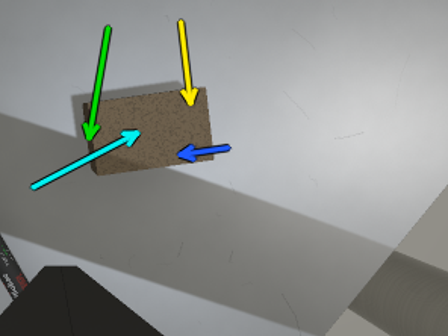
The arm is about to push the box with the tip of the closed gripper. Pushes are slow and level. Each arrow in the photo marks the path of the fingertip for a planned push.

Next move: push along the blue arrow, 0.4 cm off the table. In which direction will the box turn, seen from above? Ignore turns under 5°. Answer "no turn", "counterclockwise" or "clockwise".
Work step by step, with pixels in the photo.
The push goes from (227, 147) to (180, 154).
In the photo, it goes mostly left.
The center of mass is at (144, 130). Projected to the push's height, it's at (140, 129).
The push's line passes below the center of mass.
Pushing left, below the center of mass, turns it clockwise.
Answer: clockwise
